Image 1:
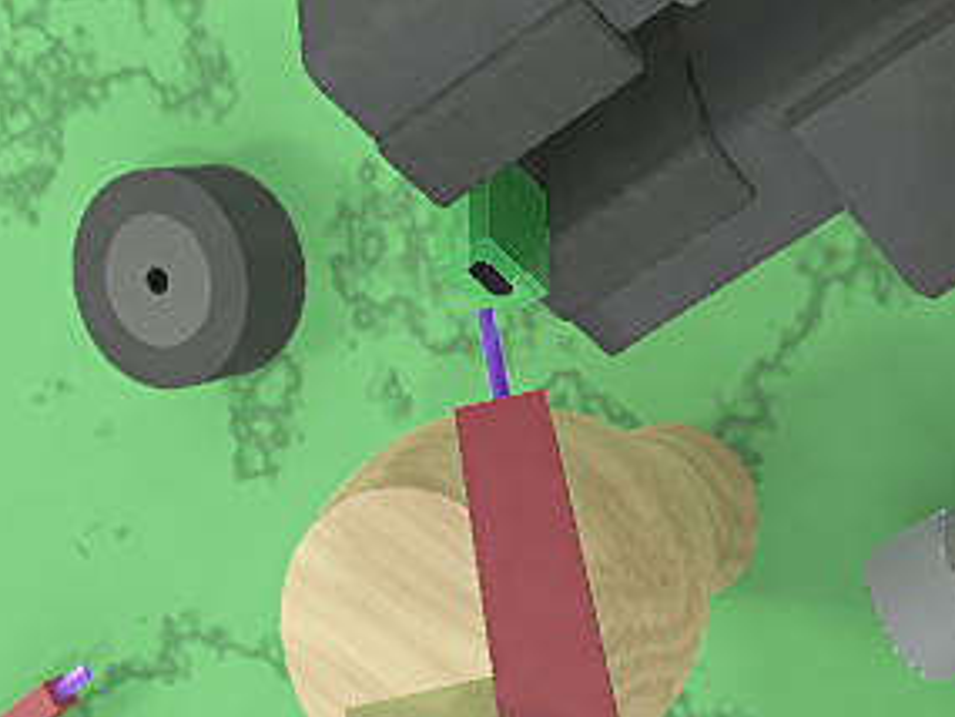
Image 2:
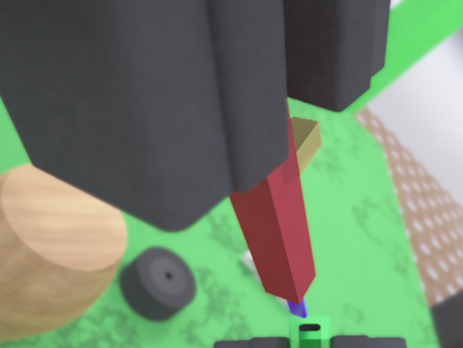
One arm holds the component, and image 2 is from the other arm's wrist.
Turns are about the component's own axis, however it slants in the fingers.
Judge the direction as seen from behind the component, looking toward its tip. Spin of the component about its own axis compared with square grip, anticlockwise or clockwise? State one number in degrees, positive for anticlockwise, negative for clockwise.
6
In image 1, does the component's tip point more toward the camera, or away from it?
Away
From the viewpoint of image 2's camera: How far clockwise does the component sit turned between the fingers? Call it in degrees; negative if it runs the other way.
-6
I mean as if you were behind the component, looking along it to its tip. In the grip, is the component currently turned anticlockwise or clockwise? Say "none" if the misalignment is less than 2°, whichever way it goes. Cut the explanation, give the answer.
Anticlockwise
